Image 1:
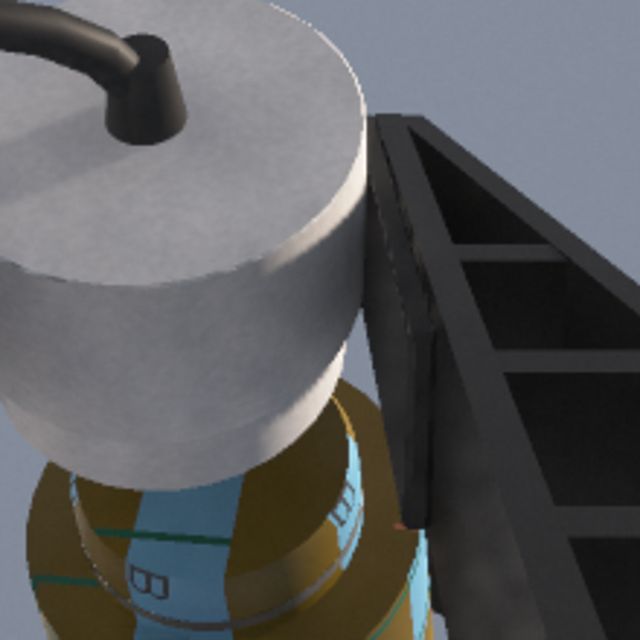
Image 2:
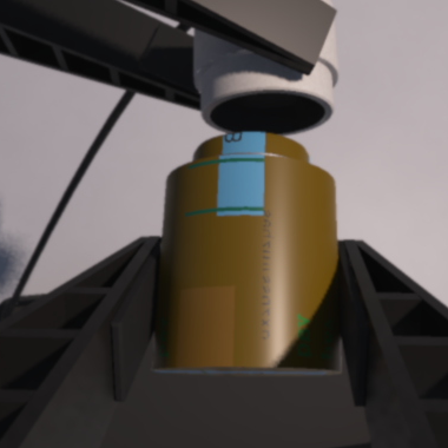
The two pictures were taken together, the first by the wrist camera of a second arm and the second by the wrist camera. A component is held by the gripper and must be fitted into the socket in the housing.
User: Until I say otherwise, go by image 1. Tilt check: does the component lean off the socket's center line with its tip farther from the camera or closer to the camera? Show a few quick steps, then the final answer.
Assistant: Tip at (212, 455)
20 mm back along its center line: (240, 602)
If it were straight, that would be at (223, 591)
The difference has a component of 13.2 px closer to the camera
At about 10.55 px/mm, that's 13.2 / 10.55 = 1.3 mm
Its back end leans asin(1.3 / 20) = 4° that way, so its tip points farther from the camera
Answer: farther

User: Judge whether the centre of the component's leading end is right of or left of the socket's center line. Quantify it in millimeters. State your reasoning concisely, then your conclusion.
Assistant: Tip at (212, 455), socket at (169, 337)
Gap along the axis ≈ 9.9 mm
Pushed straight in, it lands at (205, 378)
Its miss has a component of 32.4 px right
Scale that way ≈ 12.54 px/mm
Offset = 32.4 / 12.54 = 2.6 mm
Answer: 2.6 mm right

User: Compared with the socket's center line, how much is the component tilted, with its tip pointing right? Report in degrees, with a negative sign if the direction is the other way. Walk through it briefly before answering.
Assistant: Tip at (212, 455)
20 mm back along its center line: (240, 602)
If it were straight, that would be at (223, 591)
The difference has a component of 15.4 px right
At about 11.15 px/mm, that's 15.4 / 11.15 = 1.4 mm
Its back end leans asin(1.4 / 20) = 4° that way, so its tip points left
Answer: -4

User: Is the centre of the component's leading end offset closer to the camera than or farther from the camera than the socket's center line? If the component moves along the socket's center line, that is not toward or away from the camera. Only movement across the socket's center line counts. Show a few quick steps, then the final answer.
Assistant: Image 1: tip at (212, 455), socket at (169, 337)
Image 2: tip at (251, 155), socket at (267, 115)
Let g be the gap along the axis, d the offset away from image 1's camera, and s the offset to the right in image 1
s ≈ 2.6 mm
In image 1 it looks 9.7 mm out along the axis: 0.64 g - 0.77 d + 0.01 s = 9.7
In image 2 it looks 7.9 mm out along the axis: 0.93 g + 0.1 d - 0.35 s = 7.9
Solving: g = 9.9 mm, d = -4.3 mm
Answer: closer
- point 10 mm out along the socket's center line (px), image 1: (177, 414)
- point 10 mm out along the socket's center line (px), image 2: (269, 160)
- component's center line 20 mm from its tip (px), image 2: (249, 251)
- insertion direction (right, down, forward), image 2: [-0.03, -0.96, 0.29]
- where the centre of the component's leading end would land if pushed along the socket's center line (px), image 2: (250, 110)

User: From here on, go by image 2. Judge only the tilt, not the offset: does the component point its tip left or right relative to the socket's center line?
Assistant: right

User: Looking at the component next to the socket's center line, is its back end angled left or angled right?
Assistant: left
